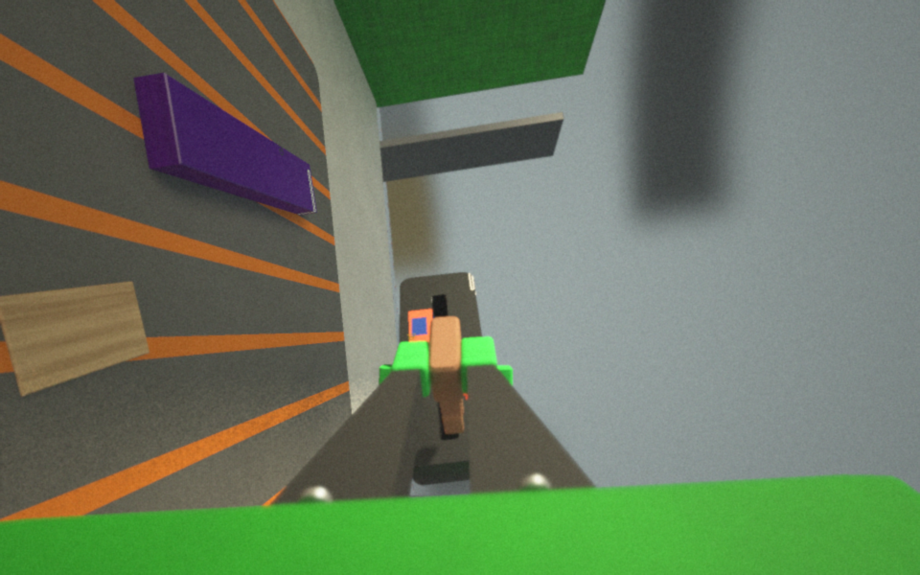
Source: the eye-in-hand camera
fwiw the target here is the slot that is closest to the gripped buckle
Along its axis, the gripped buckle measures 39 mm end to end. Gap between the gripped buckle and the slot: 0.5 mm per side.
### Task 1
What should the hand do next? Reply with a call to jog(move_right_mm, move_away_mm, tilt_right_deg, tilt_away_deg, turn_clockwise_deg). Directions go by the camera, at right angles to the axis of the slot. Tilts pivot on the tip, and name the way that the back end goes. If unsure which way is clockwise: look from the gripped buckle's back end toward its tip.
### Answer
jog(-2.8, 4.8, -2, -12, -3)
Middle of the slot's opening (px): (447, 414)
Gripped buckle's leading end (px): (454, 412)
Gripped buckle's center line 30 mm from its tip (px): (446, 359)
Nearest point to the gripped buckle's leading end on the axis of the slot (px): (444, 402)
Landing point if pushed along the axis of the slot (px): (456, 424)
